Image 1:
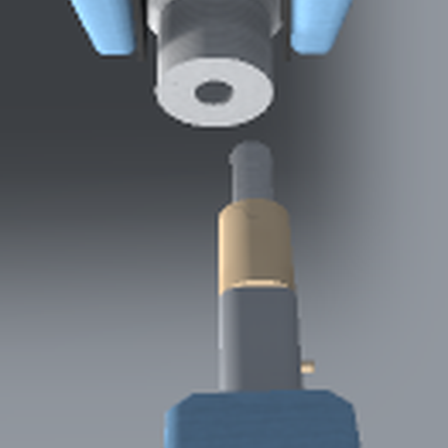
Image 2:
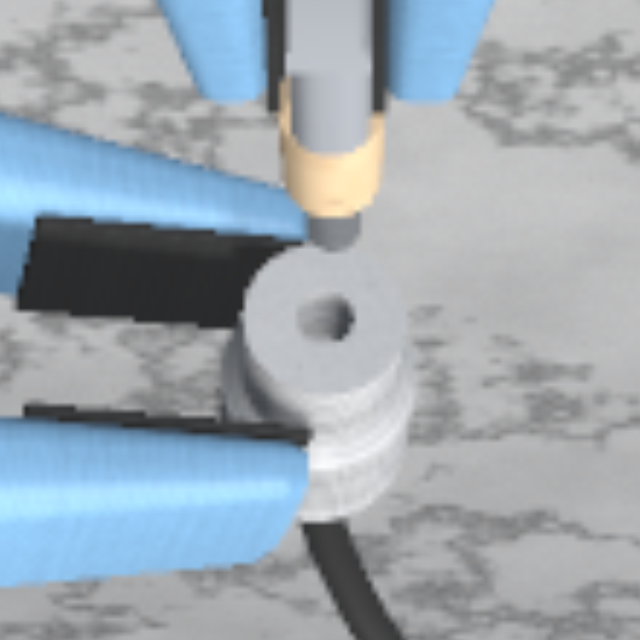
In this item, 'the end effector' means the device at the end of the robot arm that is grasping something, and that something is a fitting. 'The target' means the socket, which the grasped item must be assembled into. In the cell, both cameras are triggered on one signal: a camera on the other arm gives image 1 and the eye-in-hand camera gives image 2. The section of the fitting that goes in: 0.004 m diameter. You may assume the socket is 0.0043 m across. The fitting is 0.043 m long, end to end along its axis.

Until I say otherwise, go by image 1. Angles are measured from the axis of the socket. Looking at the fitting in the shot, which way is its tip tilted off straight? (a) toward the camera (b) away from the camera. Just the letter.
b
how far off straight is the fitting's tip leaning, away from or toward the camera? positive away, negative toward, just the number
+3.2°
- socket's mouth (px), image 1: [214, 93]
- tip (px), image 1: [251, 153]
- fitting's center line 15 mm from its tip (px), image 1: [256, 276]
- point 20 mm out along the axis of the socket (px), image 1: [214, 257]
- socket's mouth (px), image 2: [324, 317]
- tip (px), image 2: [333, 227]
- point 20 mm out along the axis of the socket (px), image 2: [337, 197]
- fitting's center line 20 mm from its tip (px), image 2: [330, 90]
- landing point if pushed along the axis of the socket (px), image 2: [328, 271]
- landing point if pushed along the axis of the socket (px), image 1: [250, 94]
